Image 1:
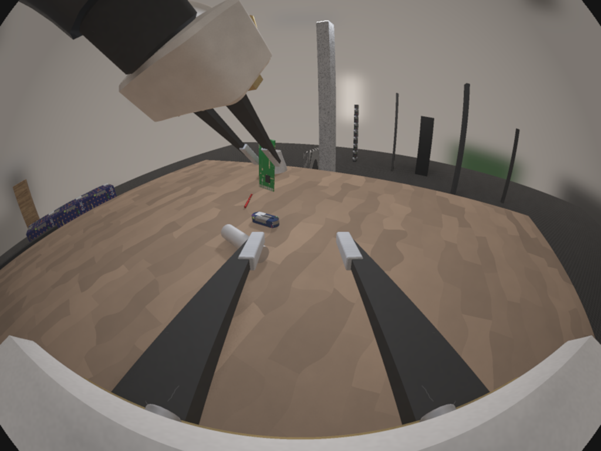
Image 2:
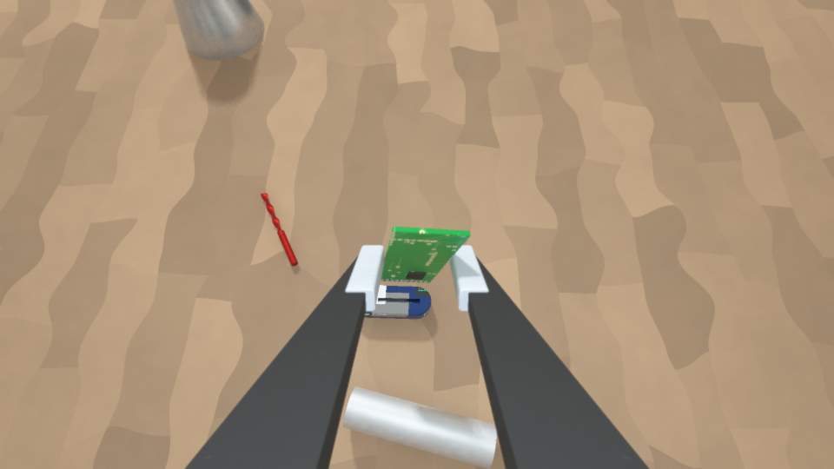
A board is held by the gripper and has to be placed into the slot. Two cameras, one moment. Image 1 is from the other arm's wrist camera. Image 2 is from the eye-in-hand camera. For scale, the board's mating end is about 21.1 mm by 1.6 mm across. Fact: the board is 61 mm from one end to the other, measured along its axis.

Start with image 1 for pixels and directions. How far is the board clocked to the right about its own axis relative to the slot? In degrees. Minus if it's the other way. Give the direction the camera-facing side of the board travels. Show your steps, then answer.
Across its tip, its midline runs from (259, 186) to (274, 191)
Matched to the slot, that would run from (259, 186) to (273, 191)
So it's rolled about 2° to the right
Final answer: 2
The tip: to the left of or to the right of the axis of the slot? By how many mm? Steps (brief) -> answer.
Tip at (266, 189), slot at (267, 216)
Gap along the axis ≈ 37.6 mm
Pushed straight in, it lands at (269, 217)
Its miss has a component of 2.4 px to the right
Scale that way ≈ 0.8 px/mm
Offset = 2.4 / 0.8 = 3.0 mm
Final answer: Right, 3.0 mm
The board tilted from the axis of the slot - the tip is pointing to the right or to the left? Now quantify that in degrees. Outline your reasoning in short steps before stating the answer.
Tip at (266, 189)
30 mm back along its center line: (266, 165)
If it were straight, that would be at (264, 164)
The difference has a component of 2.1 px to the right
At about 0.9 px/mm, that's 2.1 / 0.9 = 2.3 mm
Its top leans asin(2.3 / 30) = 4° that way, so its tip points to the left
Final answer: Left, 4 degrees
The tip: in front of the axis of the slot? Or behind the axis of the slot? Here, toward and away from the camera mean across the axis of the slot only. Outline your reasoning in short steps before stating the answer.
Image 1: tip at (266, 189), slot at (267, 216)
Image 2: tip at (404, 280), slot at (398, 300)
Let g be the gap along the axis, d the offset away from image 1's camera, and s the offset to the right in image 1
s ≈ 3.1 mm
In image 1 it looks 32.2 mm out along the axis: 0.89 g + 0.45 d = 32.2
In image 2 it looks 7.7 mm out along the axis: 0.23 g + 0.87 d + 0.44 s = 7.7
Solving: g = 37.5 mm, d = -2.6 mm
Final answer: In front
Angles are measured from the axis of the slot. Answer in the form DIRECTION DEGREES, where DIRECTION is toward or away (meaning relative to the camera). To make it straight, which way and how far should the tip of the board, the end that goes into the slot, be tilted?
toward 8
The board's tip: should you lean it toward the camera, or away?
toward
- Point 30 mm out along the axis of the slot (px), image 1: (264, 194)
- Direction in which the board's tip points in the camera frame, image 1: [-0.07, 0.79, 0.60]
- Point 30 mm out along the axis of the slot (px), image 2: (395, 284)
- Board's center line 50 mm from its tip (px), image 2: (425, 243)
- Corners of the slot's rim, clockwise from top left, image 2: (378, 297), (420, 298), (419, 303), (377, 301)
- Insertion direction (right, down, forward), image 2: [0.00, 0.39, 0.92]
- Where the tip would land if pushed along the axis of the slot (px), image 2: (407, 300)
